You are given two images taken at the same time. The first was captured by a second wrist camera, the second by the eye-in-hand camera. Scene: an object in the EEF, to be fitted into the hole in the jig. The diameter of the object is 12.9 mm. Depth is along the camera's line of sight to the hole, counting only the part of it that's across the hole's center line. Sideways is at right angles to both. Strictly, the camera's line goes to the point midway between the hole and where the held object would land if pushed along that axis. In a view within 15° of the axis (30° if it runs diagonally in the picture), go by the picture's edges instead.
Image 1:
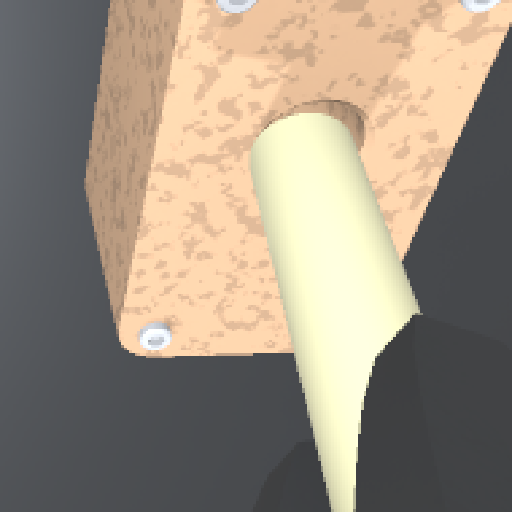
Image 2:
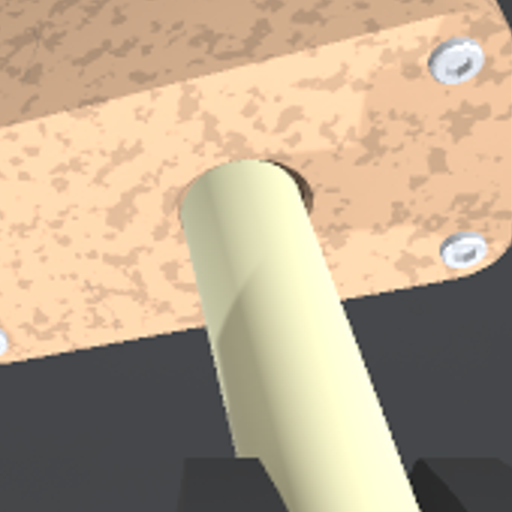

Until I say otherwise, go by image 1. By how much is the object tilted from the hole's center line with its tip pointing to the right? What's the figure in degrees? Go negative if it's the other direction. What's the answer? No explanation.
4
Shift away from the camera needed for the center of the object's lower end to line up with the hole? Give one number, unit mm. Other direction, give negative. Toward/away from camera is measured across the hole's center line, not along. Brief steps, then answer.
Image 1: tip at (301, 156), hole at (311, 150)
Image 2: tip at (239, 208), hole at (241, 211)
Let g be the gap along the axis, d the offset away from image 1's camera, and s the offset to the right in image 1
s ≈ -1.4 mm
In image 1 it looks 0.2 mm out along the axis: 0.7 g + 0.72 d + 0.01 s = 0.2
In image 2 it looks -0.1 mm across the axis (right is positive): -0.83 d + 0.56 s = -0.1
Solving: g = 1.2 mm, d = -0.8 mm
=> 0.8
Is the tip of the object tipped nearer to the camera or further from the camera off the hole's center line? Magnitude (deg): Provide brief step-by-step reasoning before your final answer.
Tip at (301, 156)
30 mm back along its center line: (354, 325)
If it were straight, that would be at (386, 338)
The difference has a component of 21.8 px nearer to the camera
At about 5.81 px/mm, that's 21.8 / 5.81 = 3.8 mm
Its back end leans asin(3.8 / 30) = 7° that way, so its tip points further from the camera
=> Further, 7°
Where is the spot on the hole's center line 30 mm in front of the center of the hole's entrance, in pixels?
(397, 330)
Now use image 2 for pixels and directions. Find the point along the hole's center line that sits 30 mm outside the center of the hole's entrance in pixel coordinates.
(282, 427)
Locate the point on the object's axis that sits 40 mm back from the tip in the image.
(321, 479)
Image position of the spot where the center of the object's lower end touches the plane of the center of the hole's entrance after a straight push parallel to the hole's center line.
(238, 201)
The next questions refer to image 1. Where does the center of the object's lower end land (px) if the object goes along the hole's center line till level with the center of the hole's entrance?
(298, 150)
